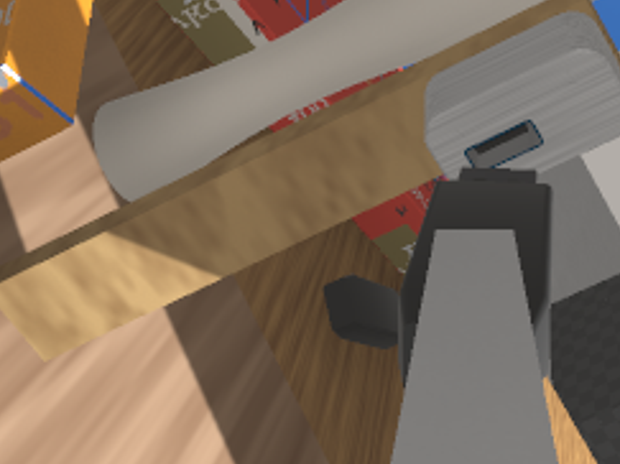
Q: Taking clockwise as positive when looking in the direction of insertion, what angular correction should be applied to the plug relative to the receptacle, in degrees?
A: -28°
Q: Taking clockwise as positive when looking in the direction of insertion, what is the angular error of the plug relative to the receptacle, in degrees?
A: 28°
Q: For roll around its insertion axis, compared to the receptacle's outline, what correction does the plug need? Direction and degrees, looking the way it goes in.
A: Counterclockwise 28°
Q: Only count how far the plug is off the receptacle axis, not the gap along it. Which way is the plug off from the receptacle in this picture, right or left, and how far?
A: Left, 1 mm
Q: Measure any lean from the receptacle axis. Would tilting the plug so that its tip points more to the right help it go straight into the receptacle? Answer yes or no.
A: no
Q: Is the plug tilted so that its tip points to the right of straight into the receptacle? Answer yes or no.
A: yes
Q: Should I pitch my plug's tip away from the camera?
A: No.
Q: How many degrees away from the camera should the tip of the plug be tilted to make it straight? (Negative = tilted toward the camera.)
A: -15°
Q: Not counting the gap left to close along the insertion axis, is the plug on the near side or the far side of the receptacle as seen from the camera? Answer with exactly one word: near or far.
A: near
